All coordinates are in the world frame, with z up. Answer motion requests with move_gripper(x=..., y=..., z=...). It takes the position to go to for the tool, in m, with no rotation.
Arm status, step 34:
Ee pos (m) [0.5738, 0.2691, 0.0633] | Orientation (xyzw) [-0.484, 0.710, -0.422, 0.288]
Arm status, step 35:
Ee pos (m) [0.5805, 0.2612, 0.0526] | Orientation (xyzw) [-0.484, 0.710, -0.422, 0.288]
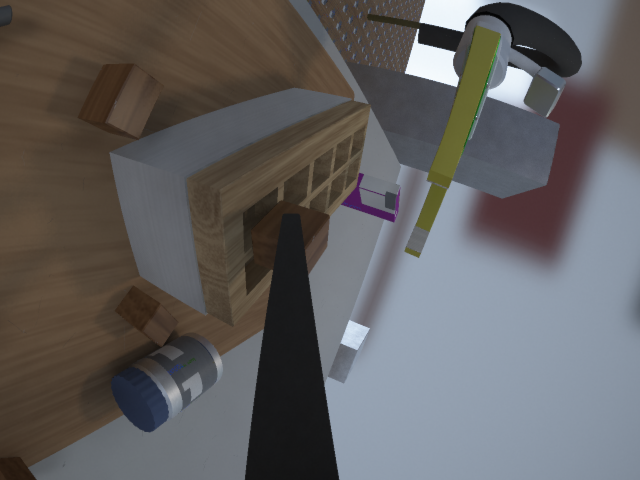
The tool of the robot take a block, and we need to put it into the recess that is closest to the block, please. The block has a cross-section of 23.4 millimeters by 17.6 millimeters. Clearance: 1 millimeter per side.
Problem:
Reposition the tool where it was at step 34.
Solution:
move_gripper(x=0.5738, y=0.2691, z=0.0633)
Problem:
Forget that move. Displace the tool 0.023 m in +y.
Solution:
move_gripper(x=0.5805, y=0.2842, z=0.0526)
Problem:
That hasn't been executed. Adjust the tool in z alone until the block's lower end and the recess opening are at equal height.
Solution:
move_gripper(x=0.5805, y=0.2612, z=0.0510)
